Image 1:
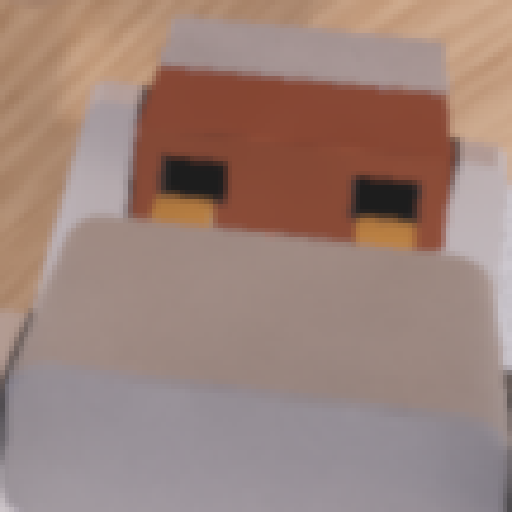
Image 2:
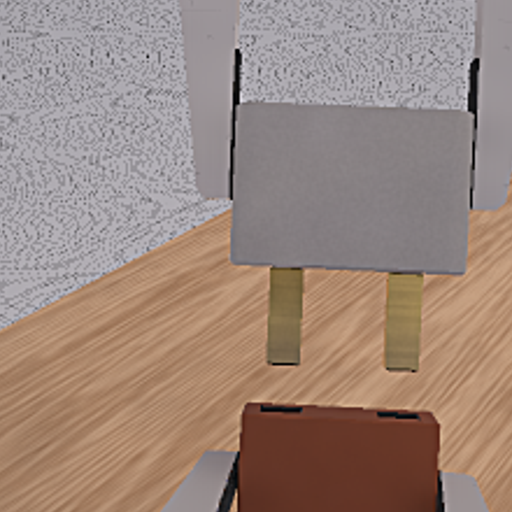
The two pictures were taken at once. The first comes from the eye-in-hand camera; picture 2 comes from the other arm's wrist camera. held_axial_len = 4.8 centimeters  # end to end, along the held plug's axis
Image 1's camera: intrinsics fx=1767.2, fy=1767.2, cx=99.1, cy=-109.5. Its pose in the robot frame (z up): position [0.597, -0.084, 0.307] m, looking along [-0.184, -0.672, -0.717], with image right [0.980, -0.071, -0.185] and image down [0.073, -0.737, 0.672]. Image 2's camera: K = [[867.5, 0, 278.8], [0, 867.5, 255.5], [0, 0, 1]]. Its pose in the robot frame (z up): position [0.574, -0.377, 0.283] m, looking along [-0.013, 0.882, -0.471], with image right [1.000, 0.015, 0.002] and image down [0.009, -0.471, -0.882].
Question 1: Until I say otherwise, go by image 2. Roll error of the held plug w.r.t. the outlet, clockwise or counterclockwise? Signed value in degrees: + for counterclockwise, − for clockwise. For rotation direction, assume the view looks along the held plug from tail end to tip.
0
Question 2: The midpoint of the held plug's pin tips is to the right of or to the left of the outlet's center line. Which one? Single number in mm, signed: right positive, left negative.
0
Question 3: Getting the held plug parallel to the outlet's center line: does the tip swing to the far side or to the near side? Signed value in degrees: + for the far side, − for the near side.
0
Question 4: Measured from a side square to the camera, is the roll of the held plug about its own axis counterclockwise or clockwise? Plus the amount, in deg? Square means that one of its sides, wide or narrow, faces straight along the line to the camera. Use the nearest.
3° counterclockwise
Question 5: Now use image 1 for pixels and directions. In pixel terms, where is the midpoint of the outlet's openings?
(288, 190)
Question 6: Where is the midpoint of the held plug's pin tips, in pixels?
(283, 223)
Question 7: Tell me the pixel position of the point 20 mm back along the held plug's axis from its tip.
(271, 314)
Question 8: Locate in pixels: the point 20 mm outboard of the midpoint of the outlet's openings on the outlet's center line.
(277, 273)
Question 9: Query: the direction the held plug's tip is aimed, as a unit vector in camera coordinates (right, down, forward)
[0.16, -0.27, 0.95]
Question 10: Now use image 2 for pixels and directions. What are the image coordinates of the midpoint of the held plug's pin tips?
(341, 367)
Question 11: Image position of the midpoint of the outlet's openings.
(339, 412)
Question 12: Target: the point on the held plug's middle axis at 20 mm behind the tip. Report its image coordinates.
(346, 260)
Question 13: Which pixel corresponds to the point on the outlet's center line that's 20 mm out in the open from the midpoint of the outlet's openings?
(344, 306)
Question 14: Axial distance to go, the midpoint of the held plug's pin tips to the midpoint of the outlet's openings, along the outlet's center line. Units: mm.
9 mm
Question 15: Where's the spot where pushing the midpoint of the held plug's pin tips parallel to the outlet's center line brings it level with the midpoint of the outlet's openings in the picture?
(339, 412)
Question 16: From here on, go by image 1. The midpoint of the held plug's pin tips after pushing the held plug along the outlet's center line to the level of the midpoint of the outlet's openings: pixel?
(288, 190)
